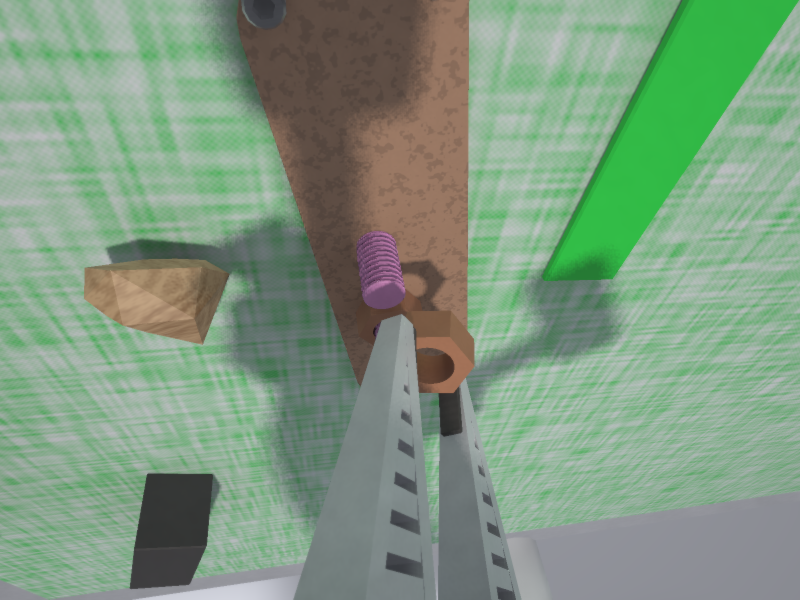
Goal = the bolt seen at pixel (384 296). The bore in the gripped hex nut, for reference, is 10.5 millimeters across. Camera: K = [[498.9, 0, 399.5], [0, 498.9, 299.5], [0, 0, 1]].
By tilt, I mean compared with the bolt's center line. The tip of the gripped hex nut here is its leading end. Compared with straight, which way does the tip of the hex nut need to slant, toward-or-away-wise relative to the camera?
Toward the camera

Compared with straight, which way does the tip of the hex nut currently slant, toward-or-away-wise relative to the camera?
Away from the camera

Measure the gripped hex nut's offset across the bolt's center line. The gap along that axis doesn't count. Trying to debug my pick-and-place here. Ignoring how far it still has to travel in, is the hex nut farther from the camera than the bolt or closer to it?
Farther

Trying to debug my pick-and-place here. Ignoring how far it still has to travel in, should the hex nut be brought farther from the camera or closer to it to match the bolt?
Closer

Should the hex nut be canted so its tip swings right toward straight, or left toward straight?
Left

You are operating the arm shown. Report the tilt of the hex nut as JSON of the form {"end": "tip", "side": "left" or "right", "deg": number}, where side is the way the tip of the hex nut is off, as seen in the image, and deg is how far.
{"end": "tip", "side": "right", "deg": 13}

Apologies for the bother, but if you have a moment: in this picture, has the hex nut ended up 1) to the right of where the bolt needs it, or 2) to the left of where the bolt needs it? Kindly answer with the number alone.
1

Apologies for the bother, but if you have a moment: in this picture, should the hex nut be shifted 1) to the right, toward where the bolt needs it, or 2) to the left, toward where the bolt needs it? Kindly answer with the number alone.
2
